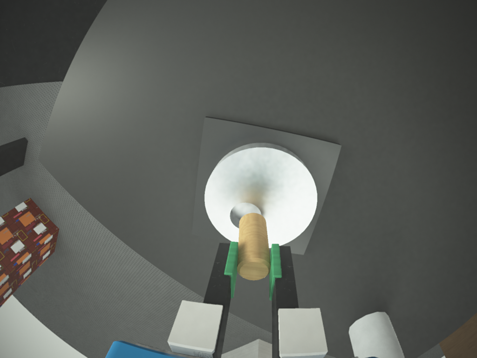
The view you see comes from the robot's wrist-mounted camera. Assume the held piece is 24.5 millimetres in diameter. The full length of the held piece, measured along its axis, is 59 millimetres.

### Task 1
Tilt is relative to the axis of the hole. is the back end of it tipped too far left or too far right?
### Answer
right
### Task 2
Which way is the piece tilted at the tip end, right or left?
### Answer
Left
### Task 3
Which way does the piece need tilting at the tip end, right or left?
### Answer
Right
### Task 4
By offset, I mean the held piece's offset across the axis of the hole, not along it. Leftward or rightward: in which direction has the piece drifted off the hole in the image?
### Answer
Rightward
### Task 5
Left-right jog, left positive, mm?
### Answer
7 mm
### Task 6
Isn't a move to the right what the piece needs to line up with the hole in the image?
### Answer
No
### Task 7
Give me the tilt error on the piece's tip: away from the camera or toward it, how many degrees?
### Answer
Toward the camera, 5°
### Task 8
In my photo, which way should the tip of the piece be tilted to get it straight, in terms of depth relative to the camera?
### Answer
Away from the camera
